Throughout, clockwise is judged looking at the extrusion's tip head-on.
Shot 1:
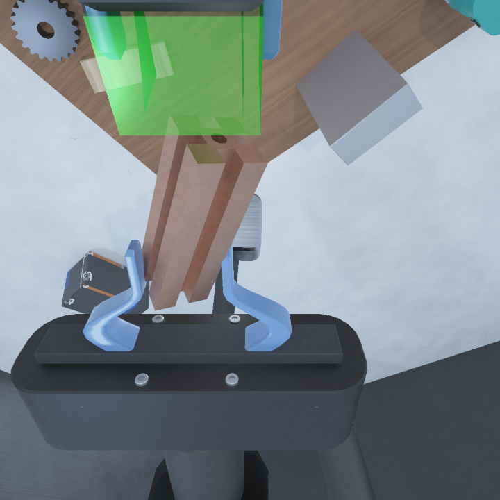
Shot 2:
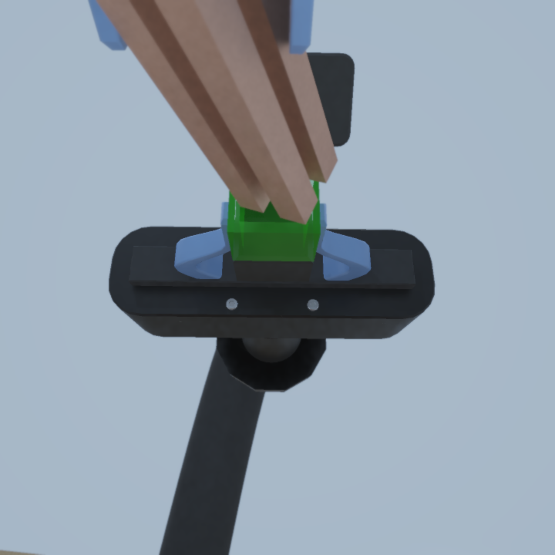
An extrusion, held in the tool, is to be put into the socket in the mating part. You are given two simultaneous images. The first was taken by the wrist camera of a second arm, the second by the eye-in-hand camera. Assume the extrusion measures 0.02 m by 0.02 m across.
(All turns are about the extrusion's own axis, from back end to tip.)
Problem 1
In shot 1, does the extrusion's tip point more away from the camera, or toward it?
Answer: toward
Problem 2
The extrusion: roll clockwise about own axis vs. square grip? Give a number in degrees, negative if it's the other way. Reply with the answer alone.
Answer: -27
